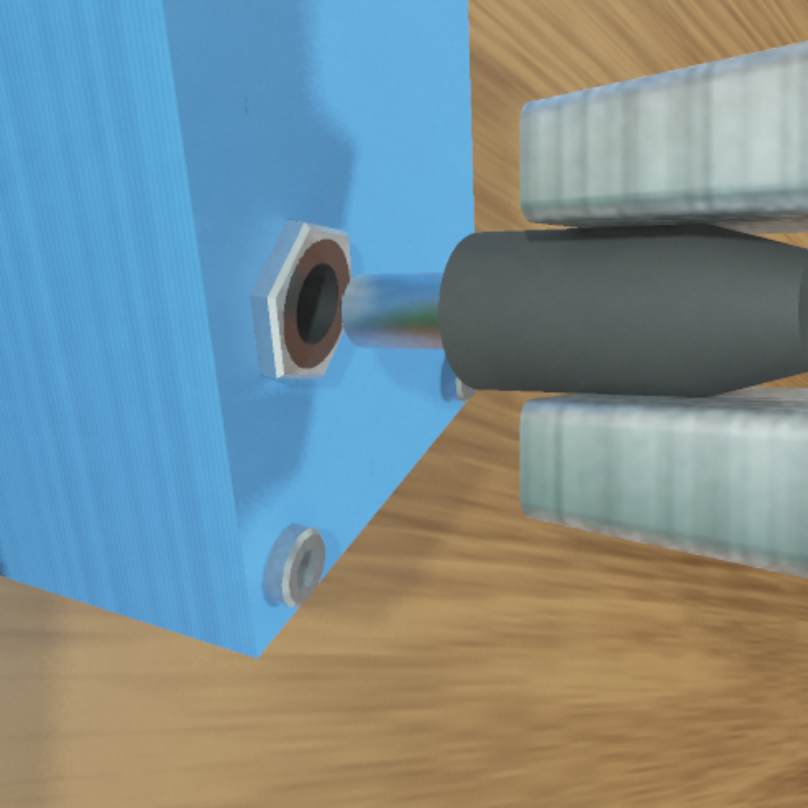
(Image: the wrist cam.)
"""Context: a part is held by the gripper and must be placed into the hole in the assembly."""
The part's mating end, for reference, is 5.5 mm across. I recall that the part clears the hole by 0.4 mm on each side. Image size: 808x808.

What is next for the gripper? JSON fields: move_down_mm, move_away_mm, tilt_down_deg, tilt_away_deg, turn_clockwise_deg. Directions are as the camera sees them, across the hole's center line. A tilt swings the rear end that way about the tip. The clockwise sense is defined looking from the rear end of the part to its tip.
{"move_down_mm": 0.0, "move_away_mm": -0.8, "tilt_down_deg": 9, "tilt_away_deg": 11, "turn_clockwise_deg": 0}

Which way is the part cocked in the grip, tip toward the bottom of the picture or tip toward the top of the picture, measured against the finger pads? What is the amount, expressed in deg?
0°

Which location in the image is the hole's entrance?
(317, 303)

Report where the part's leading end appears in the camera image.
(355, 311)

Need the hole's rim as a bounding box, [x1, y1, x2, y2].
[295, 262, 337, 344]

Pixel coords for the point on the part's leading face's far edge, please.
(370, 313)

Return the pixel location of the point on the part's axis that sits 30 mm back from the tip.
(742, 310)

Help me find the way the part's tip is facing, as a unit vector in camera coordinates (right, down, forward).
[-0.84, -0.01, 0.54]

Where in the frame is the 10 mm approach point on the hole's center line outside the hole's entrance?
(438, 327)

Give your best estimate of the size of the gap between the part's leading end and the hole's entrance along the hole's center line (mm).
3 mm

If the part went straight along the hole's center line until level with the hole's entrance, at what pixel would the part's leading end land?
(322, 304)

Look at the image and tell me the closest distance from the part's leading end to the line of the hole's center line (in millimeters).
1 mm
